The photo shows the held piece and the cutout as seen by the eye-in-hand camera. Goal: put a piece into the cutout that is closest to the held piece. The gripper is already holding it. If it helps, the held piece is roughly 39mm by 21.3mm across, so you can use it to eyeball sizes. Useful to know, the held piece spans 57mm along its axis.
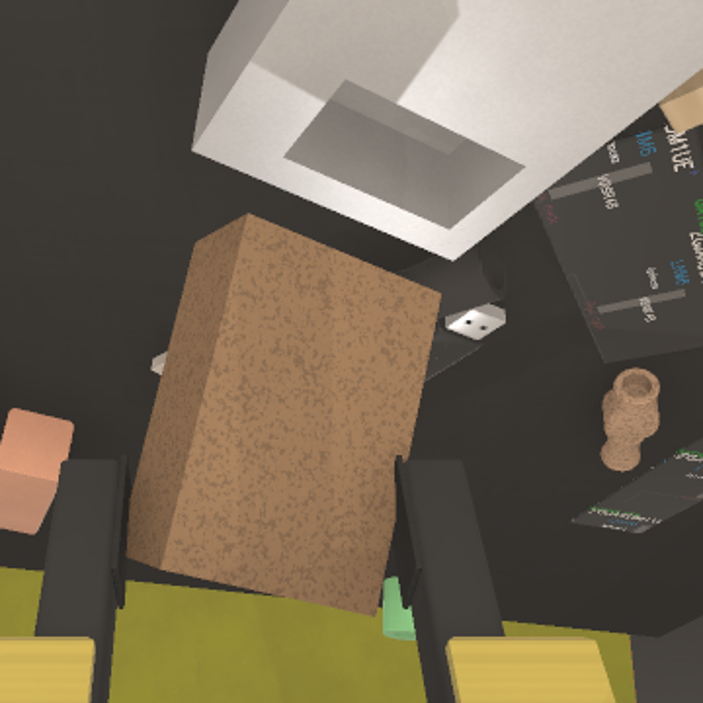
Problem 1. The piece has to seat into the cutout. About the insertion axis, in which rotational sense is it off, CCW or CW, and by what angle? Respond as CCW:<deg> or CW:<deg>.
CW:3
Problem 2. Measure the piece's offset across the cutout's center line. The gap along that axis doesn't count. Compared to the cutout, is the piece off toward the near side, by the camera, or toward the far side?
Toward the near side, 2.2 mm.
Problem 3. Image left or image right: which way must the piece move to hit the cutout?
Image right
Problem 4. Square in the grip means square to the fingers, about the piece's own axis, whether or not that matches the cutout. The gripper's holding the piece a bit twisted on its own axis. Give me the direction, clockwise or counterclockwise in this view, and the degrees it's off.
Clockwise, 25°
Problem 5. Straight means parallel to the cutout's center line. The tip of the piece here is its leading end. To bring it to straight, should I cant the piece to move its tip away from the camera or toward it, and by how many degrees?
Tip away from the camera, 17°
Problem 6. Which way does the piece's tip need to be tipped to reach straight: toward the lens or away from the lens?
Away from the lens, by 17°.
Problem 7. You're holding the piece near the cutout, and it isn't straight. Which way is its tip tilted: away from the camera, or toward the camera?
toward
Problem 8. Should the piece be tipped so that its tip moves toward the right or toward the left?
Its tip should move toward the left.
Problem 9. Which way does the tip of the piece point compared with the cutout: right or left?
Right
